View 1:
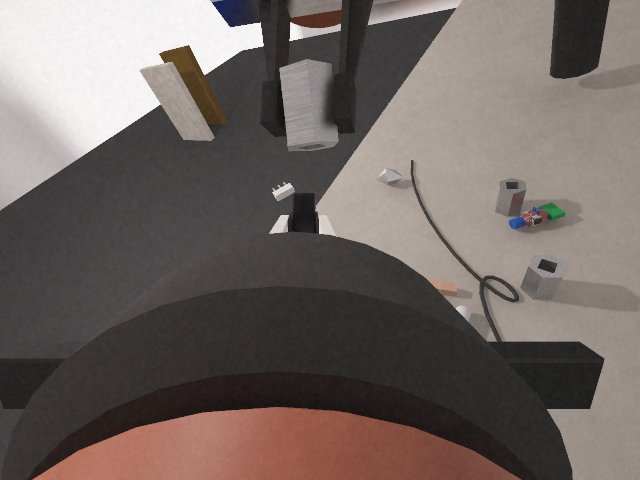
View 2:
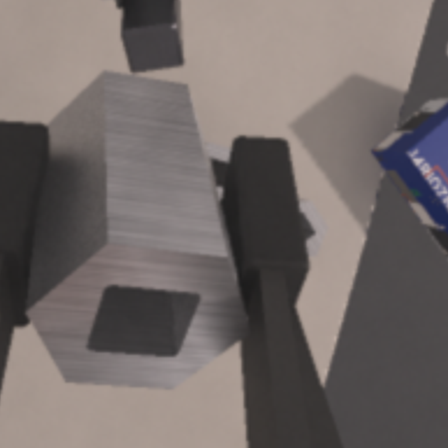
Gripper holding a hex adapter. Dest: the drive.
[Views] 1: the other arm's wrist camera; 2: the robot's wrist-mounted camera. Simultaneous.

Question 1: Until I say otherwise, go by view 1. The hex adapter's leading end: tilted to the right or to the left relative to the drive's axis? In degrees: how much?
right, 6°
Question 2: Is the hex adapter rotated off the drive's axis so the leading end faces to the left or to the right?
right
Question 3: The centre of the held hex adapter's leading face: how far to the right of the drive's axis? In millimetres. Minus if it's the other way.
4.2
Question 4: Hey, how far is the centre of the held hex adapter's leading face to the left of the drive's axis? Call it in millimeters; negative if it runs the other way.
-4.2
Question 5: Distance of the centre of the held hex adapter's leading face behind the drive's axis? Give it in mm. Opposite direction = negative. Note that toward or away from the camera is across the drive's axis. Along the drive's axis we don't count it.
-1.4
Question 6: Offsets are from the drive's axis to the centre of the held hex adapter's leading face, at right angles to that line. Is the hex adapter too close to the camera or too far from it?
Too close
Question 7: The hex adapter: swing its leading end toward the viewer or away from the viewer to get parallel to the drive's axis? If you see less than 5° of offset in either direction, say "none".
toward
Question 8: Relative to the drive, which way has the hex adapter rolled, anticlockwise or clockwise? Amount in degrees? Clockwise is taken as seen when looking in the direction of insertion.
clockwise, 25°
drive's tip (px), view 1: (304, 193)
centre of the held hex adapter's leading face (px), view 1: (312, 146)
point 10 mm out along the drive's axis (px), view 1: (304, 176)
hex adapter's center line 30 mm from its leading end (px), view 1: (306, 90)
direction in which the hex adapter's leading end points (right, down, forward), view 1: [0.10, 0.99, 0.13]
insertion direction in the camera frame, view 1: [-0.01, 1.00, 0.02]
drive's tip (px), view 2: (152, 51)
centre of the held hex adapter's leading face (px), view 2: (129, 135)
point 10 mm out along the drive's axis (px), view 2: (152, 81)
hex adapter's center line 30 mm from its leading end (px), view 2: (138, 265)
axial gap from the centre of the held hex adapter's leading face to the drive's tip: 25.9 mm
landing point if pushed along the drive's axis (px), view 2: (133, 50)
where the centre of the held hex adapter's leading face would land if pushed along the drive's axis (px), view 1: (312, 193)
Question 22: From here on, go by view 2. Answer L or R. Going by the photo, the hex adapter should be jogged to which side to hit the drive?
R
